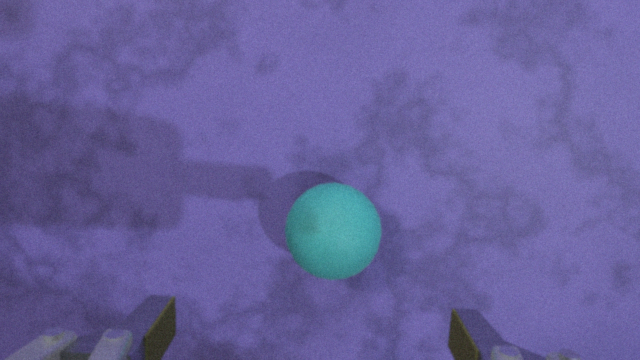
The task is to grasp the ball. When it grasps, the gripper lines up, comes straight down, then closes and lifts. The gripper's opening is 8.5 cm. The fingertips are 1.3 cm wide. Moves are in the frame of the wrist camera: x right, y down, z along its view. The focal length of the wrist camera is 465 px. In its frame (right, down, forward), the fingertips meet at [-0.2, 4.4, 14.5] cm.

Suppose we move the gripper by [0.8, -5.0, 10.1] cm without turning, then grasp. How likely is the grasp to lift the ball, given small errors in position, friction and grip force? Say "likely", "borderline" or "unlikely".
unlikely
